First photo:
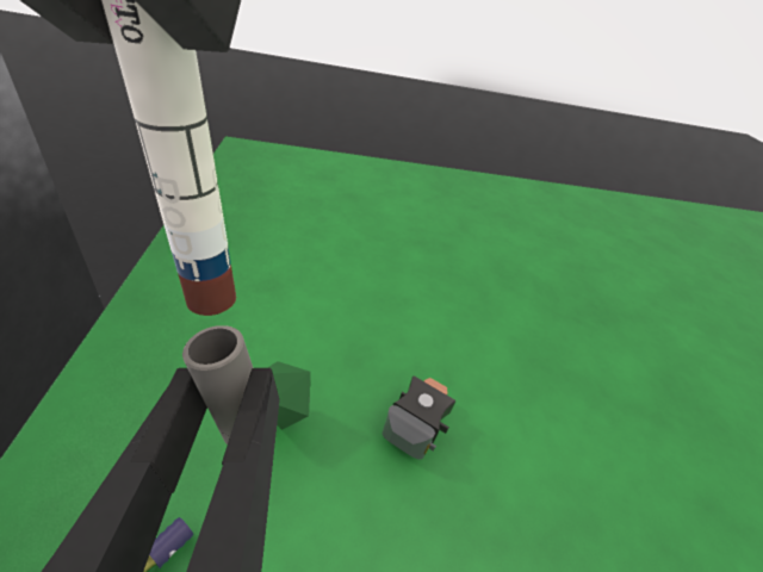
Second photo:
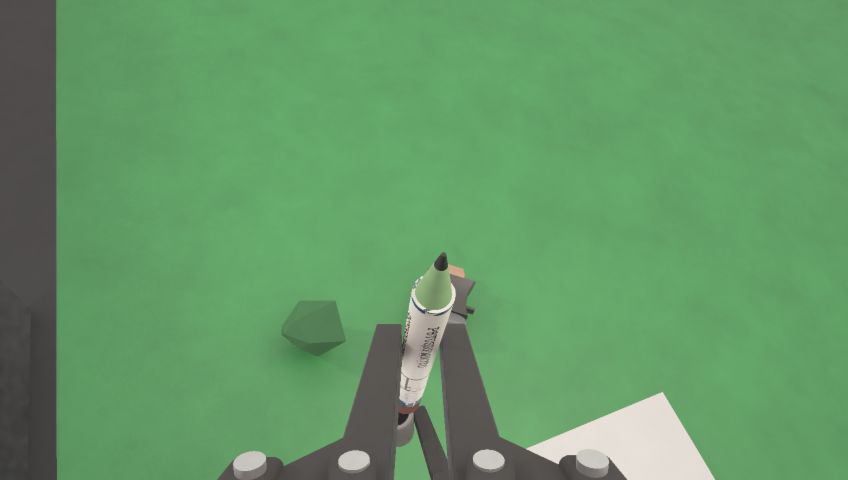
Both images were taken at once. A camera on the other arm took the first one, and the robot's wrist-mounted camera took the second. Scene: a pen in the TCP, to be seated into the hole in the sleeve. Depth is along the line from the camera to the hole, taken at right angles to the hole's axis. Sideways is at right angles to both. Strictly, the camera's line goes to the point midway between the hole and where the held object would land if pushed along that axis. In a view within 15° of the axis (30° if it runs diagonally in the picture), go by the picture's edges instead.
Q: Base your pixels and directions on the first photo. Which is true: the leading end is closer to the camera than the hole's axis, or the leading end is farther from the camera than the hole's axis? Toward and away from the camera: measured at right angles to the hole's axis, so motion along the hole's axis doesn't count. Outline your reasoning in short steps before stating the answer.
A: The first photo: leading end at [212, 303], hole at [213, 345]
The second photo: leading end at [405, 400], hole at [394, 410]
Let g be the gap along the axis, d the offset away from the first photo's camera, and s the offset to the right in the first photo
s ≈ 2.9 mm
In the first photo it looks 7.6 mm out along the axis: 0.71 g + 0.7 d - 0.01 s = 7.6
In the second photo it looks 4.1 mm across the axis (right is positive): -0.58 d + 0.81 s = 4.1
Solving: g = 13.7 mm, d = -3.0 mm
=> Closer
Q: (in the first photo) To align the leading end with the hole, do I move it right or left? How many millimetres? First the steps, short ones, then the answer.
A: Leading end at [212, 303], hole at [213, 345]
Gap along the axis ≈ 13.8 mm
Pushed straight in, it lands at [230, 349]
Its miss has a component of 14.4 px right
Scale that way ≈ 5.04 px/mm
Offset = 14.4 / 5.04 = 2.9 mm
=> 2.9 mm left
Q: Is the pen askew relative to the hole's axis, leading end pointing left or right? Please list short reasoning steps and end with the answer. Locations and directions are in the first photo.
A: Leading end at [212, 303]
30 mm back along its center line: [179, 151]
If it were straight, that would be at [155, 151]
The difference has a component of 22.0 px right
At about 7.49 px/mm, that's 22.0 / 7.49 = 2.9 mm
Its tail end leans asin(2.9 / 30) = 6° that way, so its leading end points left
=> Left
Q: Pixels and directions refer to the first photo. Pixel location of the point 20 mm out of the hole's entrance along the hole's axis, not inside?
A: [183, 274]
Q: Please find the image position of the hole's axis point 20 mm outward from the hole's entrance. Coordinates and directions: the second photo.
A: [391, 396]
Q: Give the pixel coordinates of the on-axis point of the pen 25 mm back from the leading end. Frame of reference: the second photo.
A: [412, 375]
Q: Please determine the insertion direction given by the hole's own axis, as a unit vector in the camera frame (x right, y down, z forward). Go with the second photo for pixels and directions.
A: [0.00, 0.50, 0.87]
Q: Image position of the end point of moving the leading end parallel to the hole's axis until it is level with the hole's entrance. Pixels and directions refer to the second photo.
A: [406, 410]
